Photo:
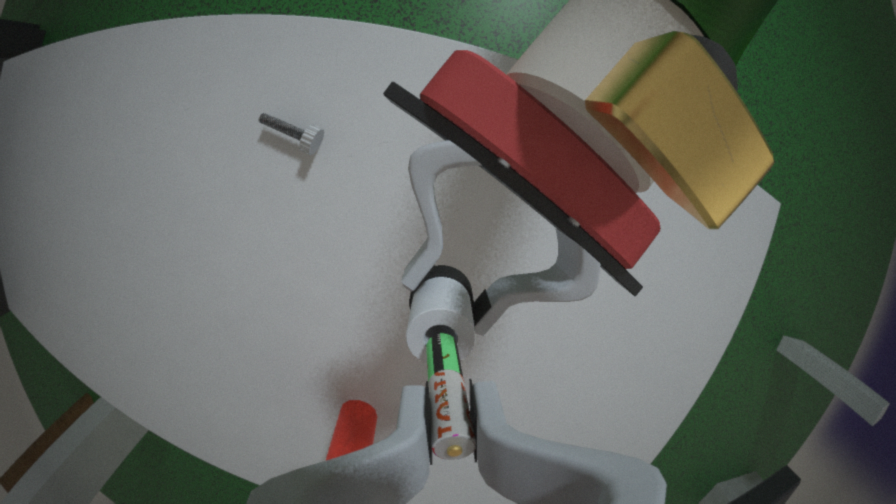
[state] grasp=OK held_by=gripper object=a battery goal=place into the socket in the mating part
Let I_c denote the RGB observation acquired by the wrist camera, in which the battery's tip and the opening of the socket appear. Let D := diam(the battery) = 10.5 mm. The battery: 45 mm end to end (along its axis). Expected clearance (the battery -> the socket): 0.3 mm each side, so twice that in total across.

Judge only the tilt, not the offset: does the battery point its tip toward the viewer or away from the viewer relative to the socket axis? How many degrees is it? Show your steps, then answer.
Tip at (441, 345)
30 mm back along its center line: (449, 408)
If it were straight, that would be at (440, 407)
The difference has a component of 1.6 px away from the viewer
At about 2.59 px/mm, that's 1.6 / 2.59 = 0.6 mm
Its back end leans asin(0.6 / 30) = 1° that way, so its tip points toward the viewer
So: 1° toward

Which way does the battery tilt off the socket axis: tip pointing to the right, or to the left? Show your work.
Tip at (441, 345)
30 mm back along its center line: (449, 408)
If it were straight, that would be at (440, 407)
The difference has a component of 8.5 px to the right
At about 3.77 px/mm, that's 8.5 / 3.77 = 2.3 mm
Its back end leans asin(2.3 / 30) = 4° that way, so its tip points to the left
So: Left

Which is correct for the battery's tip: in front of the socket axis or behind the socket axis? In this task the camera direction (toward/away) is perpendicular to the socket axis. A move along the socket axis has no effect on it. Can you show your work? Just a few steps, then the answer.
Tip at (441, 345), socket at (440, 339)
Gap along the axis ≈ 1.2 mm
Pushed straight in, it lands at (441, 343)
Its miss has a component of 4.5 px away from the viewer
Scale that way ≈ 2.42 px/mm
Offset = 4.5 / 2.42 = 1.9 mm
So: Behind
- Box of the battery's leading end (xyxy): [426, 333, 456, 357]
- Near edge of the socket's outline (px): (440, 325)
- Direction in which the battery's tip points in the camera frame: [-0.08, -0.33, 0.94]
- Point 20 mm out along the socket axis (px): (439, 376)
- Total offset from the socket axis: 1.9 mm
